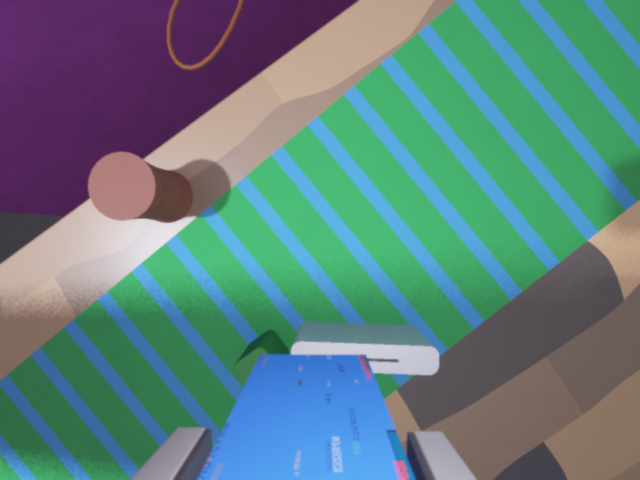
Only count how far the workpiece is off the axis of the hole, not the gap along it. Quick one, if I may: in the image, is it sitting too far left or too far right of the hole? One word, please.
left
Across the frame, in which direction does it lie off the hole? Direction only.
left
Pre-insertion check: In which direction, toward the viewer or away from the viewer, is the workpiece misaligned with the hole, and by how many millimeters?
Toward the viewer, 19.8 mm
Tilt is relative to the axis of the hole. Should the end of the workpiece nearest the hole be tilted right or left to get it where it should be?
right
